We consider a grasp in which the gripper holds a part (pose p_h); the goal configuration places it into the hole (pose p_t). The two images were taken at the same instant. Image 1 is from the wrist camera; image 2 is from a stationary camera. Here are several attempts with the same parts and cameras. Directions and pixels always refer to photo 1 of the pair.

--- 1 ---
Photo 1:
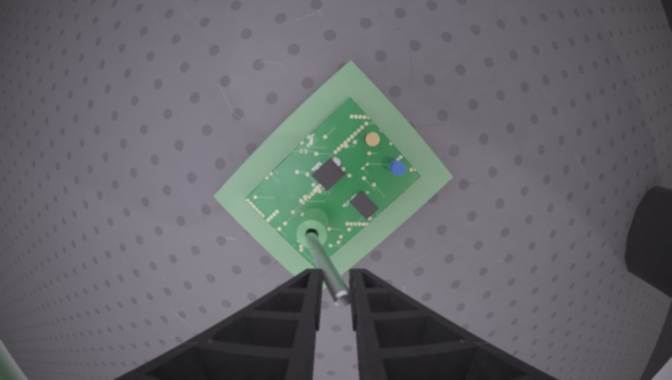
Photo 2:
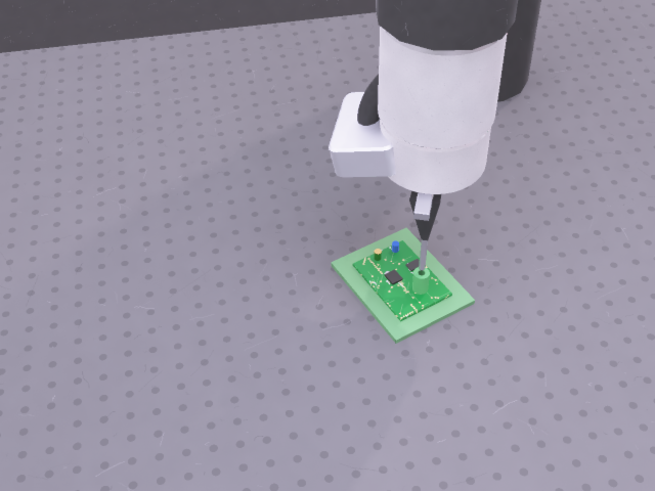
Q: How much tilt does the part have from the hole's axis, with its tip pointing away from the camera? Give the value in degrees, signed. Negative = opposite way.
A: 4
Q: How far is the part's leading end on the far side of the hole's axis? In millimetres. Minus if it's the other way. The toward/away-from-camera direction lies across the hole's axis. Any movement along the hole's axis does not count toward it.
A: -0.1
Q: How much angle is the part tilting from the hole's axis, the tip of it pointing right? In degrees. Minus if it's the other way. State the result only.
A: -15
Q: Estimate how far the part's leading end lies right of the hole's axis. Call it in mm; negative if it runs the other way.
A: -0.1
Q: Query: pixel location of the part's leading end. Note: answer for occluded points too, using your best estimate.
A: x=310, y=238
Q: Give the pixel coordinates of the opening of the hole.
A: x=311, y=234
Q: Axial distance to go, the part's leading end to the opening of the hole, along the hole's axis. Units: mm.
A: 3.7 mm

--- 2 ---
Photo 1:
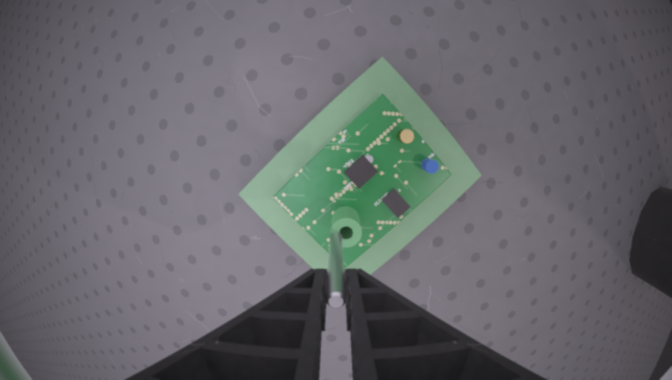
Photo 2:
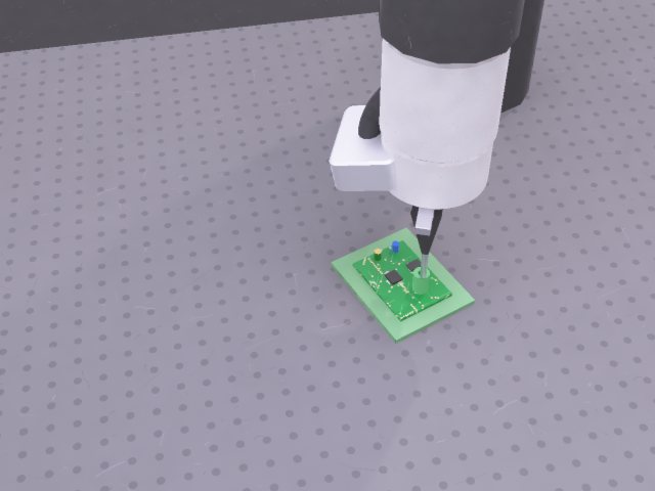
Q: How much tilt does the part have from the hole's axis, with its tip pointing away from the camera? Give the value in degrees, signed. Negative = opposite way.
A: 0
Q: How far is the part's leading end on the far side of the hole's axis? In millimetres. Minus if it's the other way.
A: 1.4
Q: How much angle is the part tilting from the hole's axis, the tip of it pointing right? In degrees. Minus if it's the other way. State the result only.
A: -1
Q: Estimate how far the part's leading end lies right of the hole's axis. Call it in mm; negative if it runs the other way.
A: -3.6
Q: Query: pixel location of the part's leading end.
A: x=335, y=237
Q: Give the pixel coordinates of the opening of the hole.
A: x=346, y=233
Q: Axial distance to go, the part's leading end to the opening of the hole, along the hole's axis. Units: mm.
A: 0.5 mm

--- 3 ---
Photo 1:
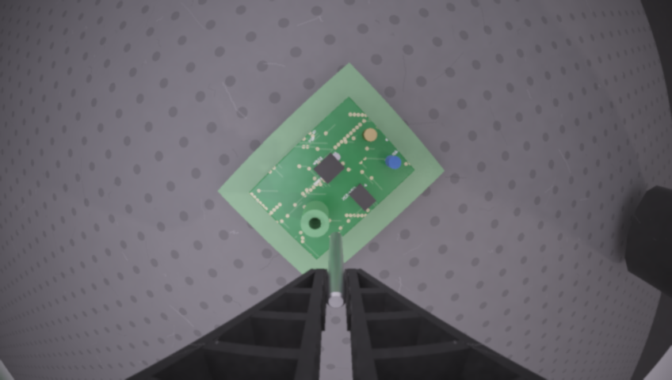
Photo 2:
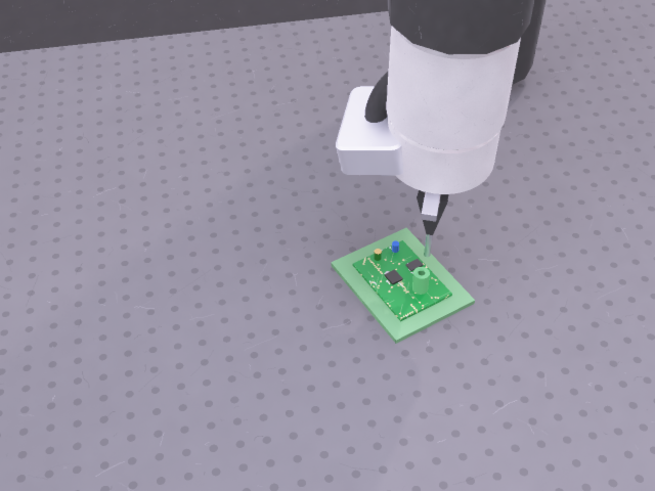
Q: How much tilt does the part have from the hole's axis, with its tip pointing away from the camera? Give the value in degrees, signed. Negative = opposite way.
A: -1
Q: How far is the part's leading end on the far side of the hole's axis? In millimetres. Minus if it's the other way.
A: 2.1
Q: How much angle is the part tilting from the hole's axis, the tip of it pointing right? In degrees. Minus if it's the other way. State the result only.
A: 2
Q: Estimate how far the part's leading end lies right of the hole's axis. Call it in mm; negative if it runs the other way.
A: 7.8
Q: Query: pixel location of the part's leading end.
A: x=335, y=237
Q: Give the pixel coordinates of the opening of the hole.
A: x=314, y=223
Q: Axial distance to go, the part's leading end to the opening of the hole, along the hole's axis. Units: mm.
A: 10.1 mm
